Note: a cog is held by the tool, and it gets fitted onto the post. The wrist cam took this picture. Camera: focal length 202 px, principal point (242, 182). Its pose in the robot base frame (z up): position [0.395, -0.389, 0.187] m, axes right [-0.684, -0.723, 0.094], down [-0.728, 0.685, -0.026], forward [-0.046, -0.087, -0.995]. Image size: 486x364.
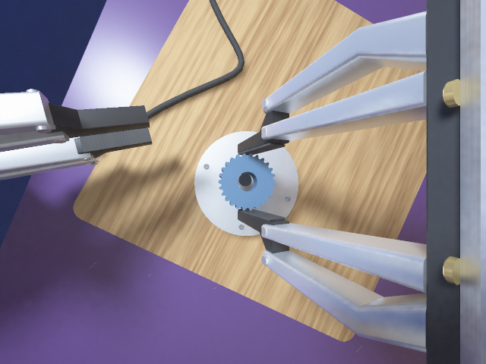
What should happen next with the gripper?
Move the cog 2 mm up in the image. Then guide it straight on.
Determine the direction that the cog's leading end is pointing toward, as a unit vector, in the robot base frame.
[-0.01, 0.01, -1.00]
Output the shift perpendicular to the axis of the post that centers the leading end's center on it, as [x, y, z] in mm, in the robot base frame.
[1.1, -2.1, 0.0]
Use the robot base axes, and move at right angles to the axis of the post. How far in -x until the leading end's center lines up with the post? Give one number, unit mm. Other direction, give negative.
-1
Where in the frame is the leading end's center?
(244, 182)
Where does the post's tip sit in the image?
(245, 179)
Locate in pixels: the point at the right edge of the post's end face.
(251, 179)
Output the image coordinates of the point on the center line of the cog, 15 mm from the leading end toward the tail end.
(247, 181)
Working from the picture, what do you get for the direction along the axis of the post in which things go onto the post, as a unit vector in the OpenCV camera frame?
[-0.09, 0.03, 1.00]
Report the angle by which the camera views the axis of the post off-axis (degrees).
6°
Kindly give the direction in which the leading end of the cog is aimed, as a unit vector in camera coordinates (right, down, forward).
[-0.10, 0.04, 0.99]
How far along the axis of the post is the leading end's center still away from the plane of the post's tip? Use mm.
Hard to tell from nearly end-on: about 0 to 14 mm. A side view would settle it.
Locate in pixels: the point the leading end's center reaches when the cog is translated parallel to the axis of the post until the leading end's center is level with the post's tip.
(244, 182)
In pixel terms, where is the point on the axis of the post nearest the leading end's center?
(245, 179)
